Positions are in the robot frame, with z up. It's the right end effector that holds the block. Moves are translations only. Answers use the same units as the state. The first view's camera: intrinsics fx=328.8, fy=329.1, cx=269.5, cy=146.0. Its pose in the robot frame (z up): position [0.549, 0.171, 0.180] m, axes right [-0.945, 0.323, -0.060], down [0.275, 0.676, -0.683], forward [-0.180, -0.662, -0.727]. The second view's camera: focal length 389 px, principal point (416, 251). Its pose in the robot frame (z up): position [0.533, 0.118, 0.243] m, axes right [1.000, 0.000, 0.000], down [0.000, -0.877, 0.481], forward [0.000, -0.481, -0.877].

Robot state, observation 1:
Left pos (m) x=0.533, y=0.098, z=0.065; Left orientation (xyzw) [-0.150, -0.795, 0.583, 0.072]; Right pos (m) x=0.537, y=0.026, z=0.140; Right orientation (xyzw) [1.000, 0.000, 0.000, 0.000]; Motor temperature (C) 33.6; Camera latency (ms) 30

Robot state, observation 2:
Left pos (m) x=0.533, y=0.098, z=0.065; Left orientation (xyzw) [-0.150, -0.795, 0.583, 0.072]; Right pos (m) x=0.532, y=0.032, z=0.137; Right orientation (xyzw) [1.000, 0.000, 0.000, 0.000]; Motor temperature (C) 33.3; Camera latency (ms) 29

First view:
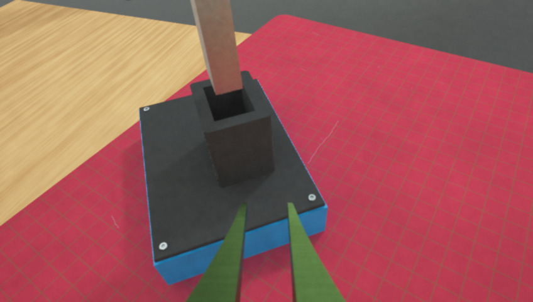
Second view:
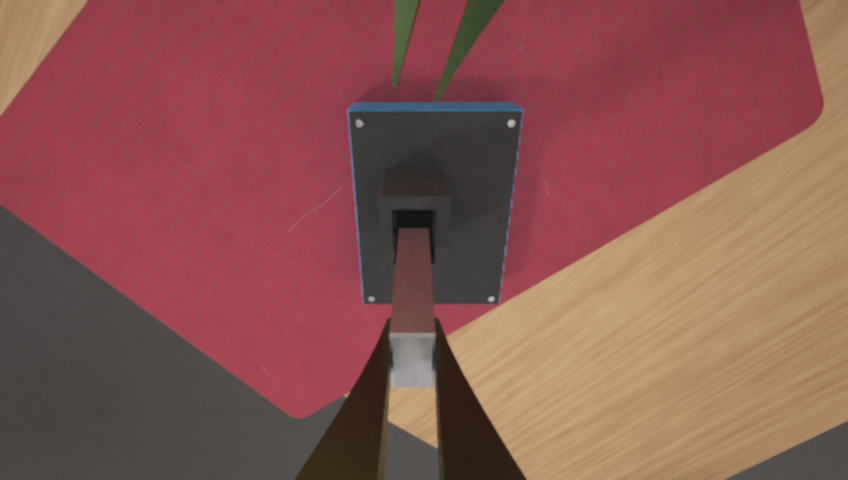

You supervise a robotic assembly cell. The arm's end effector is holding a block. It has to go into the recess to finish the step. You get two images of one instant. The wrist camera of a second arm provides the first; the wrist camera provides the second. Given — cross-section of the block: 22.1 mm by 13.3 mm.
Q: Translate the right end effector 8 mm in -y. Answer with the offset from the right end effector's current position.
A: x=0.000, y=-0.008, z=0.000
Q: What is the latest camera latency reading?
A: 29 ms
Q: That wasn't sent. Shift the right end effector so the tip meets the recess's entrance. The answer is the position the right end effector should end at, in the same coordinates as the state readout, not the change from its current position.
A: x=0.532, y=0.032, z=0.126
